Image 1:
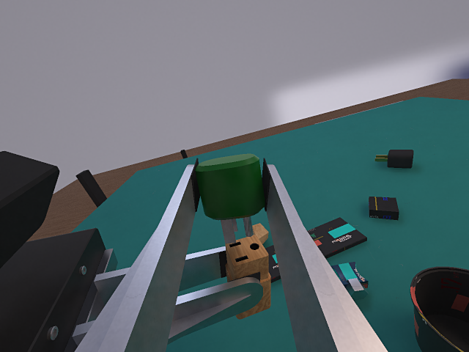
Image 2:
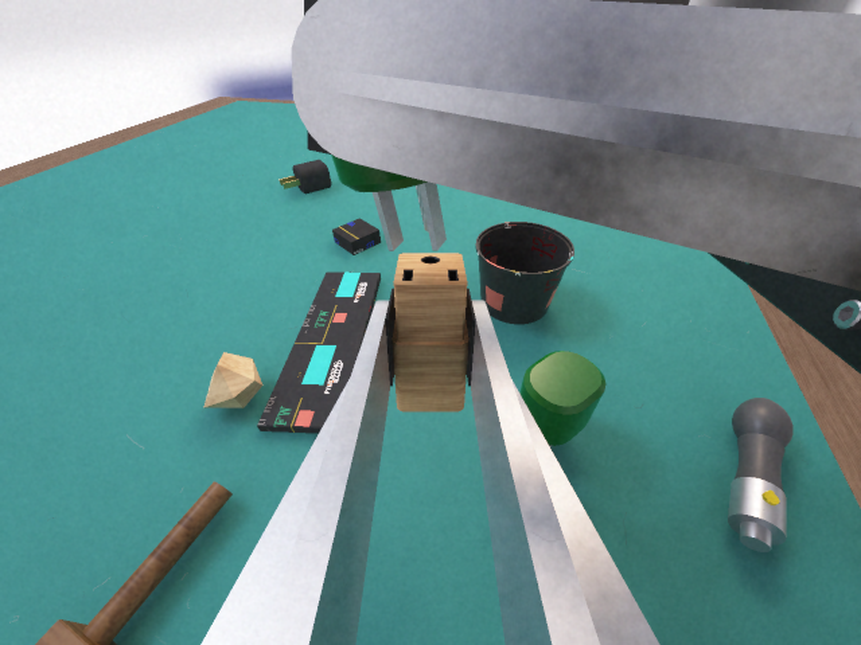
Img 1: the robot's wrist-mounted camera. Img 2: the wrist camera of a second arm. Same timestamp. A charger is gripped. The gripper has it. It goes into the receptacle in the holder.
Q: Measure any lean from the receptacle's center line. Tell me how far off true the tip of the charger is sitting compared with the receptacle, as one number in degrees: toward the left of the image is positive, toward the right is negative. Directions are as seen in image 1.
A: -5.7°
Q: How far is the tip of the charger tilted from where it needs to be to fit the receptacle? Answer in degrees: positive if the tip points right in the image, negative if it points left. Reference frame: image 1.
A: +5.7°
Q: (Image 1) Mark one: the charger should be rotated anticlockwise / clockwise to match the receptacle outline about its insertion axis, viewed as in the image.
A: anticlockwise
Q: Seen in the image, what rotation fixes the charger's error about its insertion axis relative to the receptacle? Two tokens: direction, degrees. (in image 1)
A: anticlockwise 22.6
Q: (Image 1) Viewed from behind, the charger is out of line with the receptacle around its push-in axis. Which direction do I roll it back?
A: Counterclockwise
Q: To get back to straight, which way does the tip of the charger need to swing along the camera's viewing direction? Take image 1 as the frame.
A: Away from the camera
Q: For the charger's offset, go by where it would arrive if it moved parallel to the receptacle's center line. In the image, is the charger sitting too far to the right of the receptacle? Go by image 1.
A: No
